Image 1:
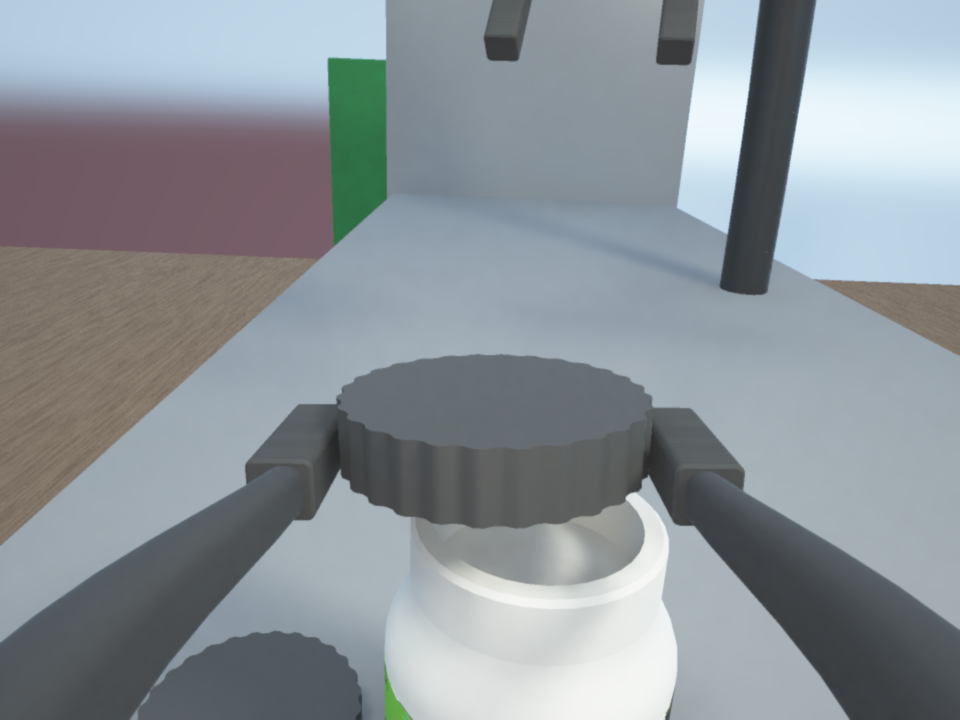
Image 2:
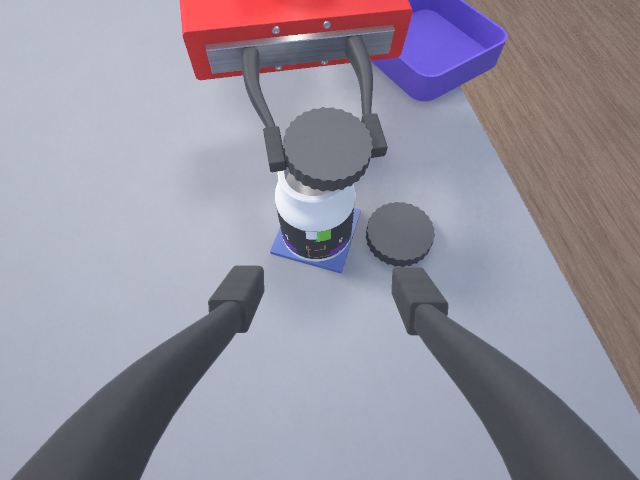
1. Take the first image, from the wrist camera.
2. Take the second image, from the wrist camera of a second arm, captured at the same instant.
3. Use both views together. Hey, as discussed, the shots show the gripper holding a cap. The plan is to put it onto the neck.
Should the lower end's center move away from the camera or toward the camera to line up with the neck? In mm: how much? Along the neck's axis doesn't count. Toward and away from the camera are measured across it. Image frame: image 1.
away, 1.7 mm
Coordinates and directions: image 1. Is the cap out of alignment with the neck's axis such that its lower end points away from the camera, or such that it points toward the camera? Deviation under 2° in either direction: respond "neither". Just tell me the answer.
toward
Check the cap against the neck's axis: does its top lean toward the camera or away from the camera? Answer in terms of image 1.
away
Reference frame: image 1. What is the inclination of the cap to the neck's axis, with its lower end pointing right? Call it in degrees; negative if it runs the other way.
2
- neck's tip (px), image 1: (538, 517)
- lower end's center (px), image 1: (493, 455)
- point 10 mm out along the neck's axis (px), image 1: (542, 469)
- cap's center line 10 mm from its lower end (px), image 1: (494, 400)
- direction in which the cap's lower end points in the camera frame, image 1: [0.00, 0.97, 0.25]
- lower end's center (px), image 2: (327, 154)
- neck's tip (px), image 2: (313, 171)
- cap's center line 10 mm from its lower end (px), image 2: (327, 144)
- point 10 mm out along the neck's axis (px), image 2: (313, 161)
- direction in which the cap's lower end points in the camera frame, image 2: [-0.04, 0.40, 0.92]
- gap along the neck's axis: 12.9 mm
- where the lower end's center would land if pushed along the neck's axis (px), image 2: (327, 167)
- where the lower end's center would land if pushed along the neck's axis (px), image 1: (490, 519)
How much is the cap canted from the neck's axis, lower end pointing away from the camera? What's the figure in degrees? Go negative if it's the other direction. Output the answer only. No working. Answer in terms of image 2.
5
